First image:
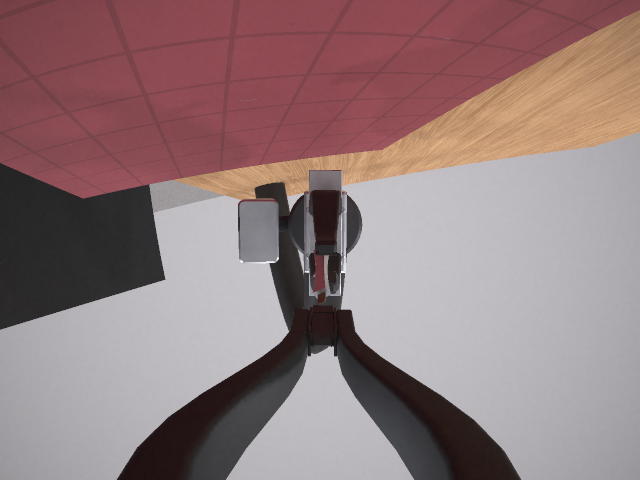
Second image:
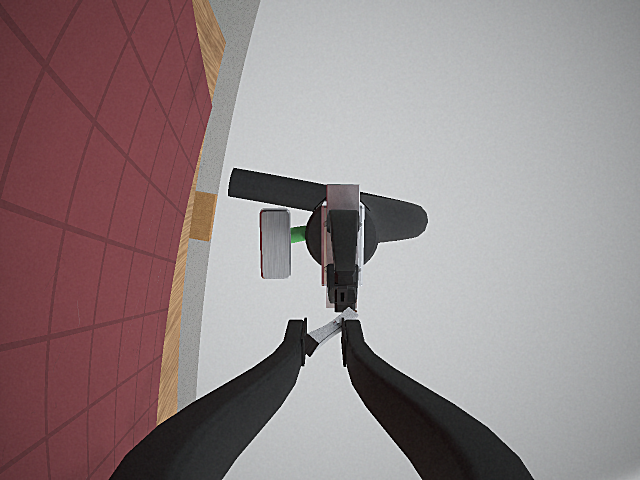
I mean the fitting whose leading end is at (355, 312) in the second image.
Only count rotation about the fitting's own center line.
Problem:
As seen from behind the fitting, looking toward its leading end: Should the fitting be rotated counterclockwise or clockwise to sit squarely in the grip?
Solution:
Counterclockwise
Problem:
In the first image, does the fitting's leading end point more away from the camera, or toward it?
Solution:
Toward
